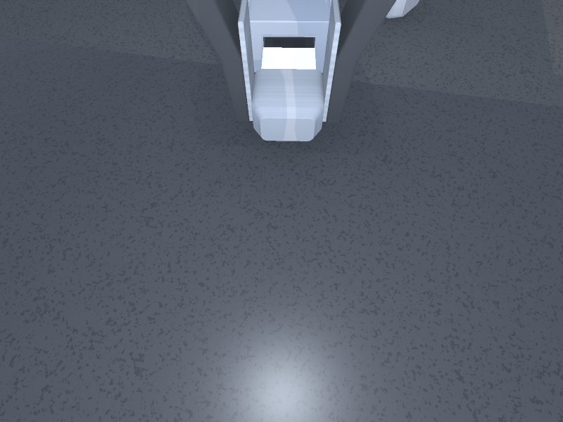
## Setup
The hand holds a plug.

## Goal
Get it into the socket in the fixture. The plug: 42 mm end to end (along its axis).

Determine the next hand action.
It's lined up and straight, so guide it straight in.
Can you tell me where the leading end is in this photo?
[288, 58]
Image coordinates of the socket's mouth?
[289, 49]
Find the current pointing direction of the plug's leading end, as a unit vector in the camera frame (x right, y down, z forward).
[0.03, -0.86, 0.51]
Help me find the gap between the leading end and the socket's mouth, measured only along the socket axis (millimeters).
6.7 mm
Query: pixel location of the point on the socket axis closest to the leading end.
[288, 58]
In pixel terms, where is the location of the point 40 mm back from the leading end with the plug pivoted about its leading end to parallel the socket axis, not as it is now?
[287, 127]
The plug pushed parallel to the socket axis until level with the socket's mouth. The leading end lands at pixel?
[289, 49]
